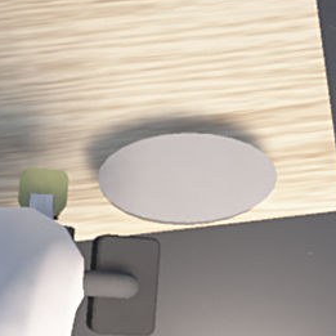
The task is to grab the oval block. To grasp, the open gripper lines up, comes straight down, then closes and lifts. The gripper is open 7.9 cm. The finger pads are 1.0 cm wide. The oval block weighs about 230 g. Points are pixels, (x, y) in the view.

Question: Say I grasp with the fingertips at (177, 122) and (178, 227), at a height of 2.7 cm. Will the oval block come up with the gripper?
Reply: Yes.
